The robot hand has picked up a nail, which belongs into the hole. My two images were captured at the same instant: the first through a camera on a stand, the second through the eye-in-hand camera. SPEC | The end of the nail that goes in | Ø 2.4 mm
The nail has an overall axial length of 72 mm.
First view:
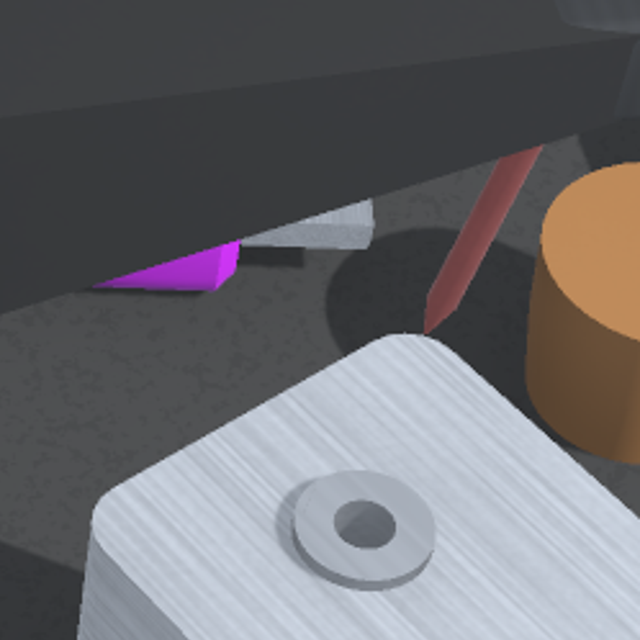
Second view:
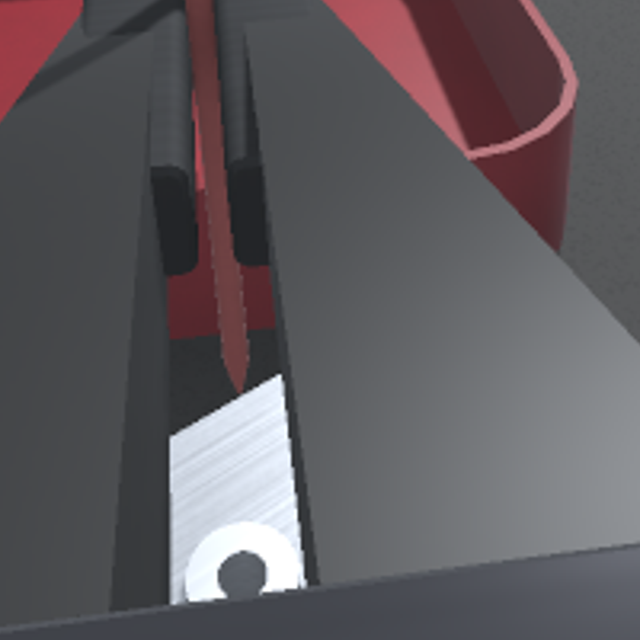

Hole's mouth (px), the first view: x=364, y=524
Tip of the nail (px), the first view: x=425, y=332
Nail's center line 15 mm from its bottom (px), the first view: x=496, y=198
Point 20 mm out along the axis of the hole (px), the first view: x=401, y=372
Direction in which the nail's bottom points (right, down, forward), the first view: [-0.20, 0.64, 0.74]
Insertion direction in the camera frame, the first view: [0.00, 0.64, 0.77]
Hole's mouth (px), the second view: x=242, y=574
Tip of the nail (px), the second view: x=239, y=392
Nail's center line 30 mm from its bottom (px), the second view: x=209, y=103
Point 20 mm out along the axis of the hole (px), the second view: x=227, y=446
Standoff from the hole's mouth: 2.67 cm
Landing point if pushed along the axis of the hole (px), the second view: x=258, y=568
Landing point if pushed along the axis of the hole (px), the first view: x=374, y=539
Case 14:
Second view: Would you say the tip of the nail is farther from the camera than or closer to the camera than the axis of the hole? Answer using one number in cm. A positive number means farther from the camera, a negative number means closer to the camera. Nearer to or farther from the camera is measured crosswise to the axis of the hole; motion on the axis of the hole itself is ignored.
0.04
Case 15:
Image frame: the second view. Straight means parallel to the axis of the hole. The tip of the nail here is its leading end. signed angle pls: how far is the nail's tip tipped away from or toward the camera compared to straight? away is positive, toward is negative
-12°
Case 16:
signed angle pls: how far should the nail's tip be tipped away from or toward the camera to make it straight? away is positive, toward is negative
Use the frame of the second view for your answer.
+12°
